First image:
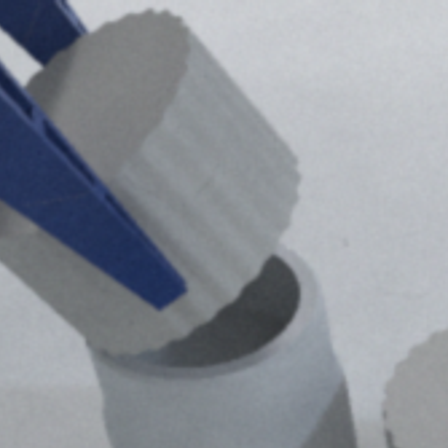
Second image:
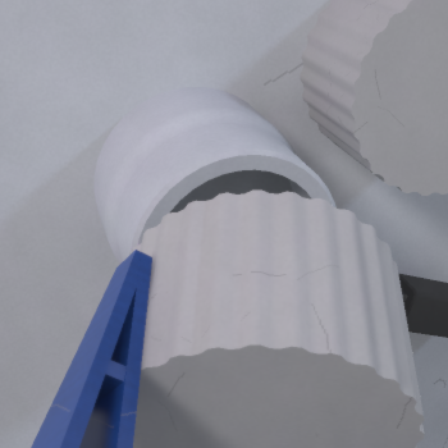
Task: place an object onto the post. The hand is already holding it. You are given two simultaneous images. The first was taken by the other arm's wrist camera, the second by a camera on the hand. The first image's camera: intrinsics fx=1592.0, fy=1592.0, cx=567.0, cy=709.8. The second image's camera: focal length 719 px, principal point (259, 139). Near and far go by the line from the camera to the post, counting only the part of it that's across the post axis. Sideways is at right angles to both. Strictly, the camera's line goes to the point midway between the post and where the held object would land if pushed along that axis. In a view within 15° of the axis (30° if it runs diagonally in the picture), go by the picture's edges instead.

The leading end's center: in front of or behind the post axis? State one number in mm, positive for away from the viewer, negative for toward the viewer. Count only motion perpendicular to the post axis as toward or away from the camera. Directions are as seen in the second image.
-0.2
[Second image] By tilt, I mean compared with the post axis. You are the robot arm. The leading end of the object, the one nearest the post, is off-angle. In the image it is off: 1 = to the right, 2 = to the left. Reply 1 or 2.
1
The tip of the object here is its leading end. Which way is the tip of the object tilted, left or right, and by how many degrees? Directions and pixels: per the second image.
Right, 26.4 degrees
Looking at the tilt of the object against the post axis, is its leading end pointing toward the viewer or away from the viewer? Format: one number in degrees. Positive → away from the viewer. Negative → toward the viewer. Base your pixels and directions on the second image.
-9.8
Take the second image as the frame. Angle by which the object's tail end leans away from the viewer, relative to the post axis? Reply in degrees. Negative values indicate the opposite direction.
+9.8
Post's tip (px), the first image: (201, 301)
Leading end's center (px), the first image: (187, 242)
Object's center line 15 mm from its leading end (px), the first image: (130, 183)
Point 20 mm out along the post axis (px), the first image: (179, 210)
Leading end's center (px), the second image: (261, 286)
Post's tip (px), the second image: (240, 254)
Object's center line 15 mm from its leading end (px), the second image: (261, 357)
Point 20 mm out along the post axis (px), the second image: (275, 306)
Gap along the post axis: 13.0 mm
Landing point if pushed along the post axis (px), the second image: (240, 254)
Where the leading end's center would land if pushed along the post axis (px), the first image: (201, 301)
